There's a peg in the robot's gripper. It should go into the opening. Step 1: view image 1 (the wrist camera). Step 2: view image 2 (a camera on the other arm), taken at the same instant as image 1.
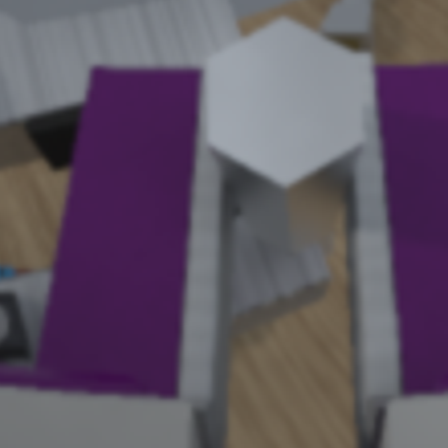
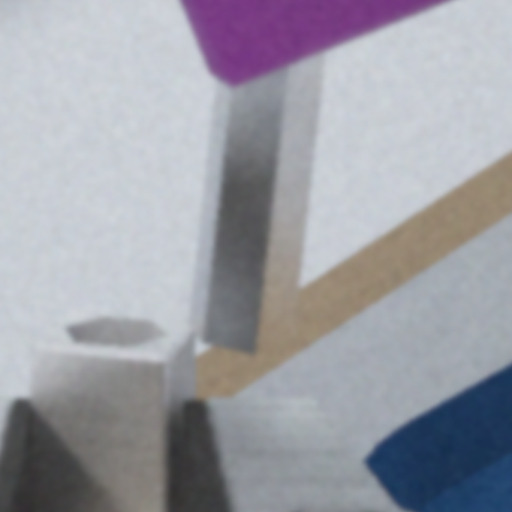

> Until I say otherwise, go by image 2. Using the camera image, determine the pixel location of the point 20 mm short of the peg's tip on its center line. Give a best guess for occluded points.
(267, 94)
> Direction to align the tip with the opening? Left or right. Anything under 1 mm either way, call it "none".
left
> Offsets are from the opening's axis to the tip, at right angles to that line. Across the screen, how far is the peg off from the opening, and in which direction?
10.4 mm to the right
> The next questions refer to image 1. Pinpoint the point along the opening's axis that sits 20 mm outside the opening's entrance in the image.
(287, 27)
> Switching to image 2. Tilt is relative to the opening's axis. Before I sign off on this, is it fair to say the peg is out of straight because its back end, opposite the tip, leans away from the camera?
No
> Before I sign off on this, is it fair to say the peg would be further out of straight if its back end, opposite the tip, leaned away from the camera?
No
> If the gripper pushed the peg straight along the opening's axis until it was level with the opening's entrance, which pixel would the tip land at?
(239, 343)
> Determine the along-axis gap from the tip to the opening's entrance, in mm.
0.7 mm
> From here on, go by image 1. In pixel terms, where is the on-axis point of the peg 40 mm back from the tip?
(286, 131)
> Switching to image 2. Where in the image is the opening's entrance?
(115, 331)
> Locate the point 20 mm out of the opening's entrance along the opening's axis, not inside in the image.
(115, 96)
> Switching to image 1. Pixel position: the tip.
(292, 210)
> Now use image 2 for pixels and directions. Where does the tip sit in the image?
(239, 335)
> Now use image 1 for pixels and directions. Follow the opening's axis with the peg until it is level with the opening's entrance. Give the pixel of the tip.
(292, 212)
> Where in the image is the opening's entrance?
(289, 107)
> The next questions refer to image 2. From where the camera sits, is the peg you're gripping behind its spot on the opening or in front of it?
In front
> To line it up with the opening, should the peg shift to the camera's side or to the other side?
the other side
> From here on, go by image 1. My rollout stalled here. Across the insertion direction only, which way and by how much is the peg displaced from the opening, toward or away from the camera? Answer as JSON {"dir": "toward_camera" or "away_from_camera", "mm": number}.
{"dir": "toward_camera", "mm": 10.8}
